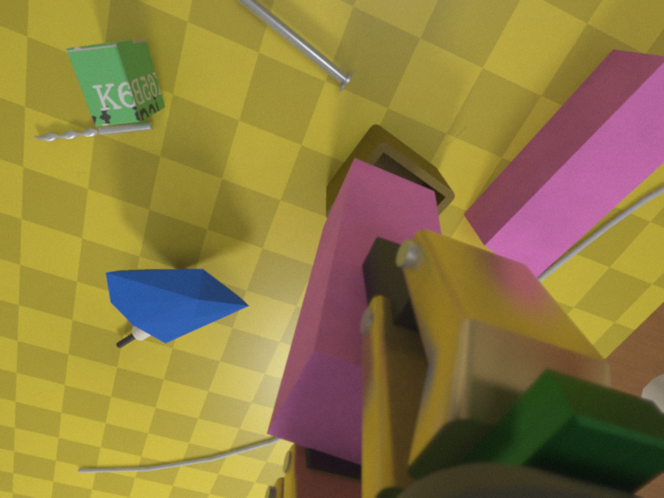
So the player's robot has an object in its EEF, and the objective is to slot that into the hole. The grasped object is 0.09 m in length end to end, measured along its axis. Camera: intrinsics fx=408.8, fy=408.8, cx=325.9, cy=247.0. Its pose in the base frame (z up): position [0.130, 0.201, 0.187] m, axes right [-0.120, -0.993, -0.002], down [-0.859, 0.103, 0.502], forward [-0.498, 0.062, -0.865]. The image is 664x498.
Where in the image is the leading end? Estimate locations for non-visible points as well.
[376, 209]
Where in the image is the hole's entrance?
[389, 206]
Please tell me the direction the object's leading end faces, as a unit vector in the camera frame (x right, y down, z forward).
[0.14, -0.57, 0.81]
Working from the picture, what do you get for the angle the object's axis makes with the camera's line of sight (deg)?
29
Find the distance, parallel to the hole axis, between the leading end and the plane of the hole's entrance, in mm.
13.2 mm
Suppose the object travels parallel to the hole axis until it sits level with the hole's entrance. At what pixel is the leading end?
[373, 196]
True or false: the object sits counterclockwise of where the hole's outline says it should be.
True.
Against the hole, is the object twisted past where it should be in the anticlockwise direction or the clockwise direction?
anticlockwise
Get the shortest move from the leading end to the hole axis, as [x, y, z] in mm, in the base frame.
[-5.4, -6.6, 0.0]
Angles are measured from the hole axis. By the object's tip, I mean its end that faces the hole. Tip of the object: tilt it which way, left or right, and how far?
9° to the left
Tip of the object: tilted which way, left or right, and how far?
9° to the right
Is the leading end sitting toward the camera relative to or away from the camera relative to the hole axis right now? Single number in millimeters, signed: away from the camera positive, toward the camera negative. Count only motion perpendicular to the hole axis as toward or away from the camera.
-6.5
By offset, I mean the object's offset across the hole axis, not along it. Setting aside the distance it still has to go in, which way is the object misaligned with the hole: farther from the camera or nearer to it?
Nearer
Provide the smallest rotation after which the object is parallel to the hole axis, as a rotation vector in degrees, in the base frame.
[8, 4, 0]
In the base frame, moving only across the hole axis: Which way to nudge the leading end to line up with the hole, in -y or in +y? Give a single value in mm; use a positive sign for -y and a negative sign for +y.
6.6
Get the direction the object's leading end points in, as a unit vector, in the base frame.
[0.06, -0.14, -0.99]
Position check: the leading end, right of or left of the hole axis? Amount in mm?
5.4 mm left
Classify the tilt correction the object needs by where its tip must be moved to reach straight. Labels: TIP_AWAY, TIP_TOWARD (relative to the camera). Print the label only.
TIP_AWAY
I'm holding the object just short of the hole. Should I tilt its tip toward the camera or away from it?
Away from the camera.
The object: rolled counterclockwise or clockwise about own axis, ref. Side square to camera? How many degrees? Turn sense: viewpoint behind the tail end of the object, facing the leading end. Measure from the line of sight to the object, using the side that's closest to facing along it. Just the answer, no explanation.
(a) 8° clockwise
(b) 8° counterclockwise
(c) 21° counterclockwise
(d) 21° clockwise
d
